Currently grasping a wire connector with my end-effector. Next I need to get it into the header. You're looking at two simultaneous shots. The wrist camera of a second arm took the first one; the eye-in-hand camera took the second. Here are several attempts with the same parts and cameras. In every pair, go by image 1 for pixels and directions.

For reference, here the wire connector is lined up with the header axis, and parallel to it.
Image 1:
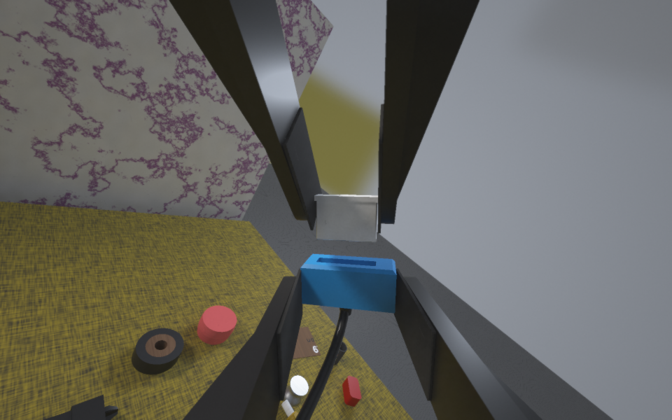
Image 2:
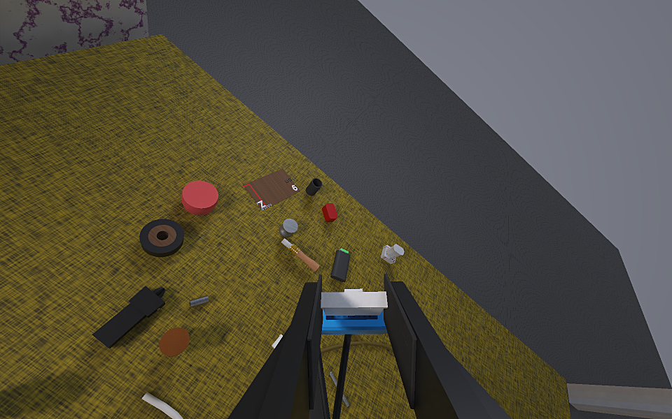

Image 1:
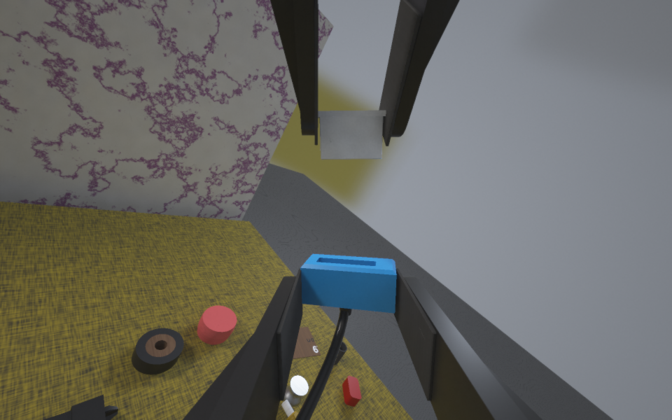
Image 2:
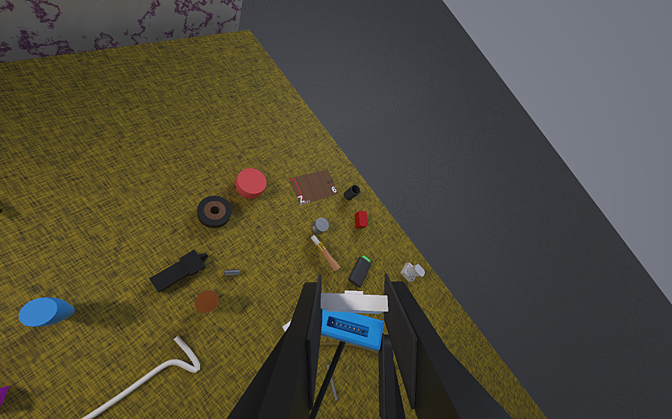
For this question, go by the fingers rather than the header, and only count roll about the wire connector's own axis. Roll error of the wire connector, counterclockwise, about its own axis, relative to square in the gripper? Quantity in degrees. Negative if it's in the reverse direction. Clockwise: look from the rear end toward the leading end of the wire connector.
-3
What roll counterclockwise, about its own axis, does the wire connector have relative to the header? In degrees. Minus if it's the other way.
12
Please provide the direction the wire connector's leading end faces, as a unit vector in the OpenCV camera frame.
[0.01, 0.97, 0.25]

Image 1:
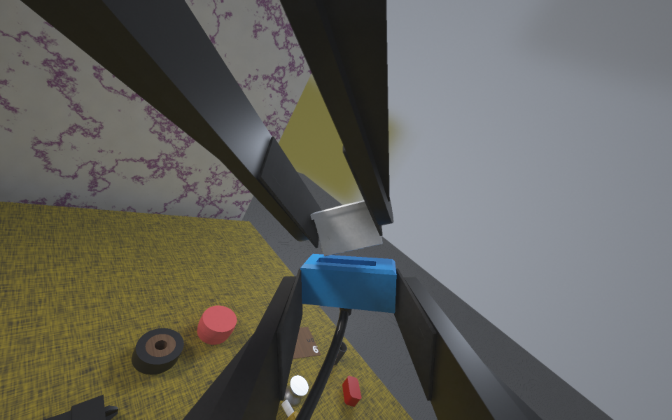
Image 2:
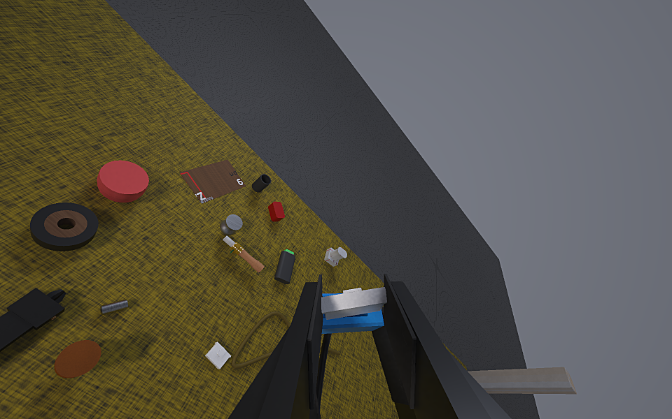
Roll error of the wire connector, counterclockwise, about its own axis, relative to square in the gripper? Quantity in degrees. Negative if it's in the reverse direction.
8
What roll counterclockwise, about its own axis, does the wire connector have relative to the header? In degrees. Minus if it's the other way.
4
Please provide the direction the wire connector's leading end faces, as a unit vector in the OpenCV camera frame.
[0.25, 0.96, 0.10]
